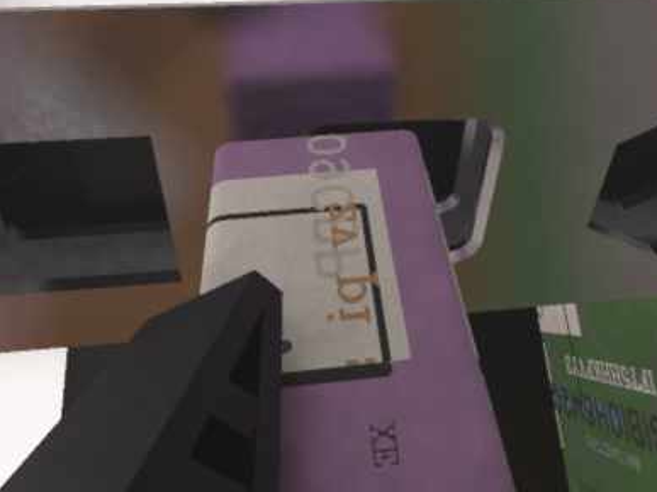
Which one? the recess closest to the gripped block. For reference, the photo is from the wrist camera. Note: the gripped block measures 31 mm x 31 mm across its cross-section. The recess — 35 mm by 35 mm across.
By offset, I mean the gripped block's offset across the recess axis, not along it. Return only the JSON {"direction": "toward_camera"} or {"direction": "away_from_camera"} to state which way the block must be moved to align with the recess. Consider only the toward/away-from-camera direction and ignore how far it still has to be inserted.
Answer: {"direction": "away_from_camera"}
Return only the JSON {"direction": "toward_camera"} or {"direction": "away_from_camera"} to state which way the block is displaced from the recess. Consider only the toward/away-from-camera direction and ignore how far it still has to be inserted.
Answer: {"direction": "toward_camera"}
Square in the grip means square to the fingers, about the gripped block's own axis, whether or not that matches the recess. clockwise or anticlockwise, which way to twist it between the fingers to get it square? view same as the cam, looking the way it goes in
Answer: anticlockwise
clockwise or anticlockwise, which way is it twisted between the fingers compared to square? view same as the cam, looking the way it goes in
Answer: clockwise
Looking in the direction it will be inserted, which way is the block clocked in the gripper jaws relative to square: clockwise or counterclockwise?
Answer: Clockwise
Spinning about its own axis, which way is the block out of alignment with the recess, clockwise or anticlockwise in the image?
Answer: It's out anticlockwise.
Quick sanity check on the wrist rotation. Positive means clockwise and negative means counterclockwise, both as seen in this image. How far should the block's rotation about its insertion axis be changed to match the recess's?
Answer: 2°
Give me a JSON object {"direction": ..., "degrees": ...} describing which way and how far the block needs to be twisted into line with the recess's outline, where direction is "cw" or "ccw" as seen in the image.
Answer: {"direction": "cw", "degrees": 2}
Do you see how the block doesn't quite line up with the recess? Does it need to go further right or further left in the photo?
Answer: It needs to go further right.
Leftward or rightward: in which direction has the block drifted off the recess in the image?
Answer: Leftward
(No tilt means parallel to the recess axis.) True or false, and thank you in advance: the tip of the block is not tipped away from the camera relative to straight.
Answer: True
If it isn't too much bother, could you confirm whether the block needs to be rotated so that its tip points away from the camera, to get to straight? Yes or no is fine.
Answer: Yes
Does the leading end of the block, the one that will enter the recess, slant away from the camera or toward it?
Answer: toward
